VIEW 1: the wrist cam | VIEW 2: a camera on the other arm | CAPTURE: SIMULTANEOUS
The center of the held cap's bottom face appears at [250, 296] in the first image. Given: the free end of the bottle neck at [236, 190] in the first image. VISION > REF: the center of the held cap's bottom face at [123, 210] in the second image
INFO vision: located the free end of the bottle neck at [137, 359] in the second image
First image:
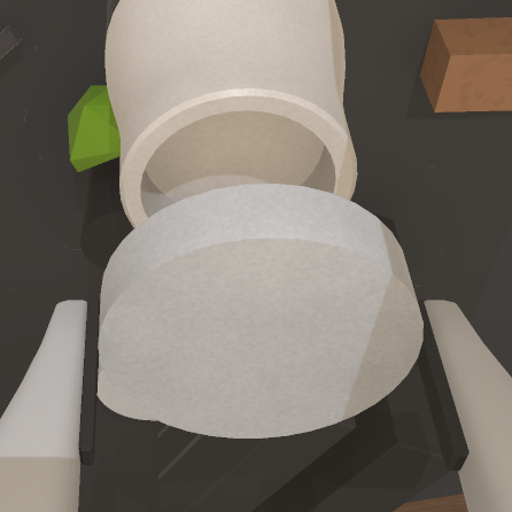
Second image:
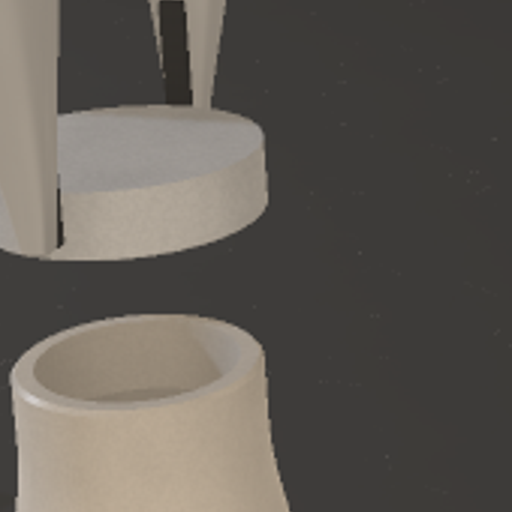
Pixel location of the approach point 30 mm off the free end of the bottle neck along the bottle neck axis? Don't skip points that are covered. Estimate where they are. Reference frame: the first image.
[250, 316]

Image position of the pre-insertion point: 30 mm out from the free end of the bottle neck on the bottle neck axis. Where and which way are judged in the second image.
[122, 188]

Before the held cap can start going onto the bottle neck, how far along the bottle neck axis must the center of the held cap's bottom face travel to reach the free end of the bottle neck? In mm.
26.1 mm

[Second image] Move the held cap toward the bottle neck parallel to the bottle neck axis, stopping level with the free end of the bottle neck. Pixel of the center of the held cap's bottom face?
[136, 358]

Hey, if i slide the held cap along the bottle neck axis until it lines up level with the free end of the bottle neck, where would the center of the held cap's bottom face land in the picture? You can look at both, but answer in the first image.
[237, 188]

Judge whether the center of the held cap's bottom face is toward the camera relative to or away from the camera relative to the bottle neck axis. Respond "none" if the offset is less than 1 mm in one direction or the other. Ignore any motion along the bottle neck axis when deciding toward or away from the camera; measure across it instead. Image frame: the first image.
none

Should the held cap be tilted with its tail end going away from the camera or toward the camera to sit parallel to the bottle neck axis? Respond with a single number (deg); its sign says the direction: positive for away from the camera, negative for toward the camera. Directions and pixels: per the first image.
0

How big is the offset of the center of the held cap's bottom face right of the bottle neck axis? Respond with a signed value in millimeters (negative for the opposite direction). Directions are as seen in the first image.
0.3
